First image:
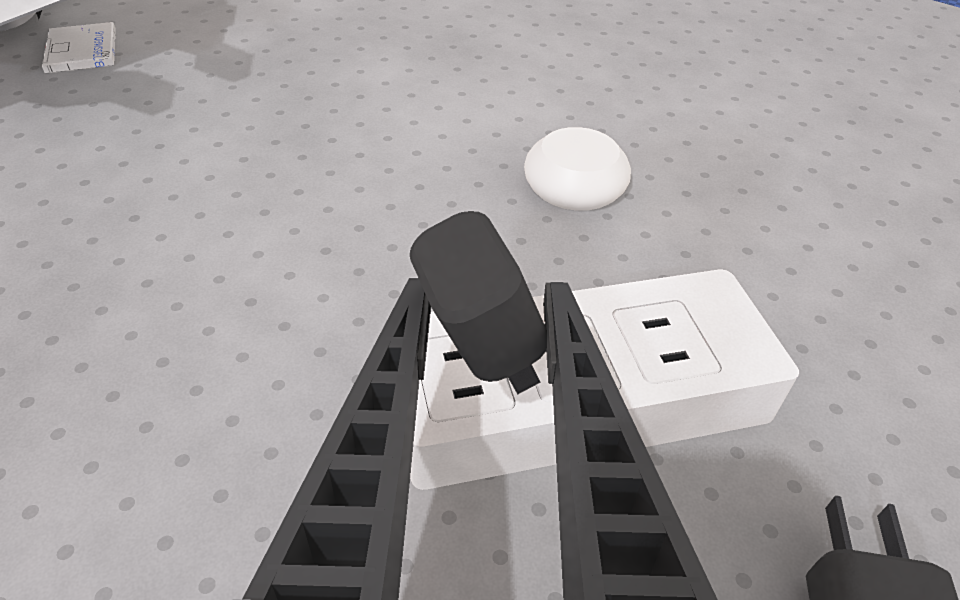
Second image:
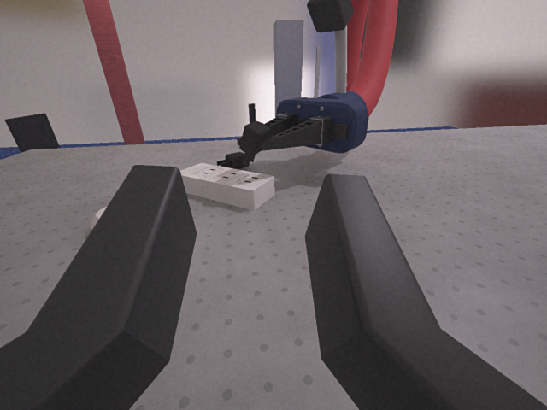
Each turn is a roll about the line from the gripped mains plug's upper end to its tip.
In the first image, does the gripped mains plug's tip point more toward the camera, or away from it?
away
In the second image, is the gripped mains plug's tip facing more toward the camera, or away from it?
away
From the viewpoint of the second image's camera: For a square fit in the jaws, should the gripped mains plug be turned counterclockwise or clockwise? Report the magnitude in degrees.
23° clockwise
